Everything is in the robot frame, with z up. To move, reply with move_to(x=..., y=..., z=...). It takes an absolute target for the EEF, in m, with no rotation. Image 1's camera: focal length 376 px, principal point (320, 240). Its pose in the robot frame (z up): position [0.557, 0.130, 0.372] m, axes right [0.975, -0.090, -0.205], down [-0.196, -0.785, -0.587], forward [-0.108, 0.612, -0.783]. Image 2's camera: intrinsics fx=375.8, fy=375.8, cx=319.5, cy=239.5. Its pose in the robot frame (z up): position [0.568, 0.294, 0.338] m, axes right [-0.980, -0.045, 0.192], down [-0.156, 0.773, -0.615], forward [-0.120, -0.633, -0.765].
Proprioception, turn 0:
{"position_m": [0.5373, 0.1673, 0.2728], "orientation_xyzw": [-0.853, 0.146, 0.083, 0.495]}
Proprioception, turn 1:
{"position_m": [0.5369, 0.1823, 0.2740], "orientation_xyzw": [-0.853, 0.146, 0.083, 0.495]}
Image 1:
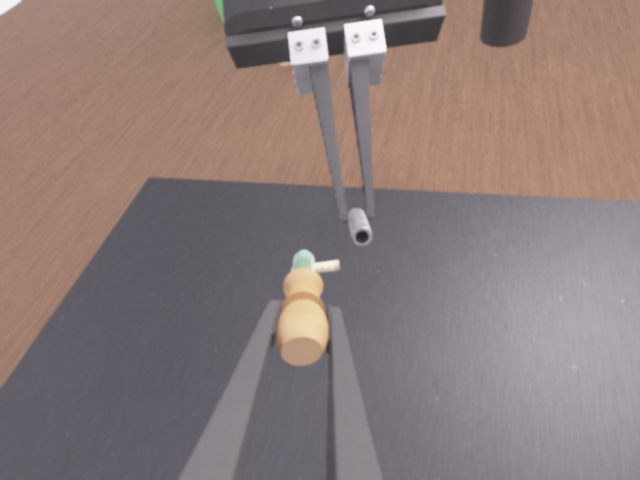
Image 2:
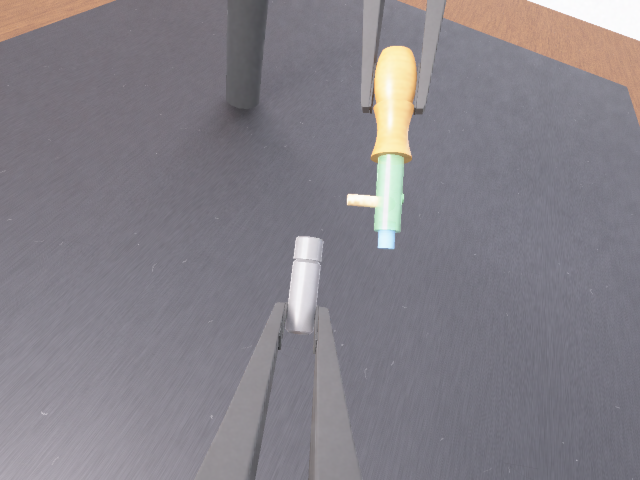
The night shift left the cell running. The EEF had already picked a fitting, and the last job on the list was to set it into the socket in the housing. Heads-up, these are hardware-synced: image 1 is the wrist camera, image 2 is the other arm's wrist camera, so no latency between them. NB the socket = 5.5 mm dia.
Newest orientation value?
[-0.853, 0.146, 0.083, 0.495]

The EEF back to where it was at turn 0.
move_to(x=0.5373, y=0.1673, z=0.2728)
